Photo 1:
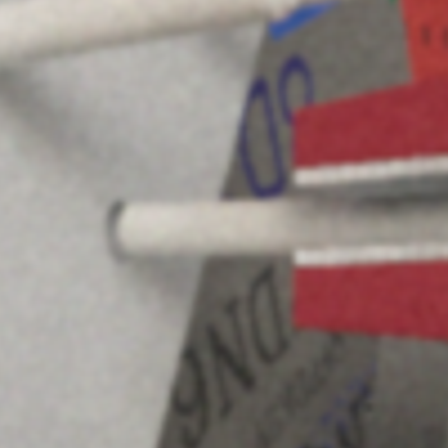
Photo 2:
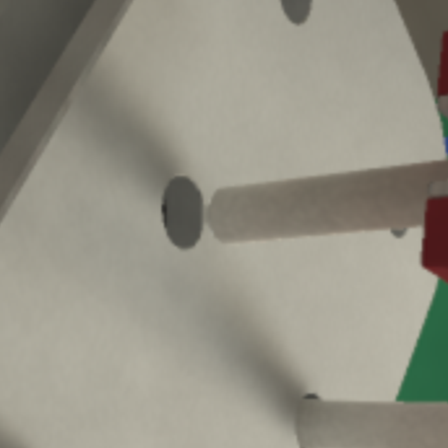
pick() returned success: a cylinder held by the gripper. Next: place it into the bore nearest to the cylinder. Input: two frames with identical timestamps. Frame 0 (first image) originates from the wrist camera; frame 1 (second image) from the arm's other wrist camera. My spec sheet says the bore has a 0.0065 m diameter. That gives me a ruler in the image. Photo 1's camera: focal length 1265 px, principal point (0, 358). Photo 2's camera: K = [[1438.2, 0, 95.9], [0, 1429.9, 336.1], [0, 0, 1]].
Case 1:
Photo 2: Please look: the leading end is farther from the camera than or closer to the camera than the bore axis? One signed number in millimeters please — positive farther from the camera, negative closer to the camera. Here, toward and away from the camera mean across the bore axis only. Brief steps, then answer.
Photo 2: leading end at (216, 217), bore at (183, 211)
Photo 1: leading end at (125, 230), bore at (121, 232)
Let g be the gap along the axis, d the offset away from photo 2's camera, and s the offset downward in photo 2
s ≈ 0.6 mm
In photo 2 it looks 2.9 mm out along the axis: 0.83 g + 0.55 d = 2.9
In photo 1 it looks 0.4 mm out along the axis: 0.85 g - 0.51 d - 0.11 s = 0.4
Solving: g = 1.9 mm, d = 2.3 mm
Answer: 2.3
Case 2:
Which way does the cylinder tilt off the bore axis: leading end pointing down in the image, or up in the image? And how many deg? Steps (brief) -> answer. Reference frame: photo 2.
Leading end at (216, 217)
10 mm back along its center line: (317, 206)
If it were straight, that would be at (316, 211)
The difference has a component of 5.0 px up in the image
At about 11.75 px/mm, that's 5.0 / 11.75 = 0.4 mm
Its tail end leans asin(0.4 / 10) = 2° that way, so its leading end points down in the image
Answer: Down, 2°
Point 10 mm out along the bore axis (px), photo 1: (206, 226)
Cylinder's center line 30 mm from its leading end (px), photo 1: (413, 224)
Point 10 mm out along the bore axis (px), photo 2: (282, 205)
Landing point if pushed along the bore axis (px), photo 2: (198, 218)
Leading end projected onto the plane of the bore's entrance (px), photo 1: (109, 231)
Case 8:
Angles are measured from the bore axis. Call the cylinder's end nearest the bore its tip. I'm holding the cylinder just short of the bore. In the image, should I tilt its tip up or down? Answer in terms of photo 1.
Down
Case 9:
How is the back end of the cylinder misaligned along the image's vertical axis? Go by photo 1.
Tilted down
